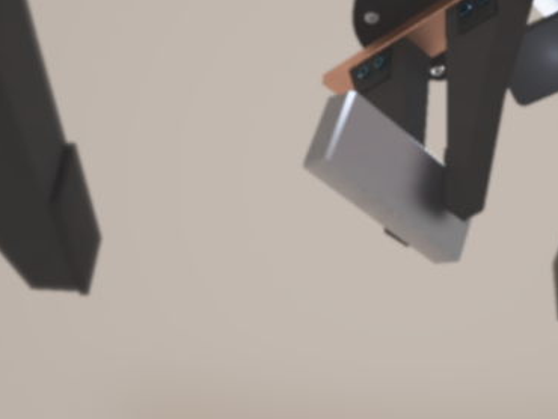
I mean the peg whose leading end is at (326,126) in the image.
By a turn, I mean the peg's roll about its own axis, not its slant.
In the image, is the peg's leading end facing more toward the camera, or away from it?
Toward
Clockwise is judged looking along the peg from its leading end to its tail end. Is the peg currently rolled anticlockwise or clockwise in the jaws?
Clockwise
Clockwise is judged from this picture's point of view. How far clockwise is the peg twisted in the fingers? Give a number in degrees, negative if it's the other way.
17
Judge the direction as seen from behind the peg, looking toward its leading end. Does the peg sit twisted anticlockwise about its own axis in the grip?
Yes
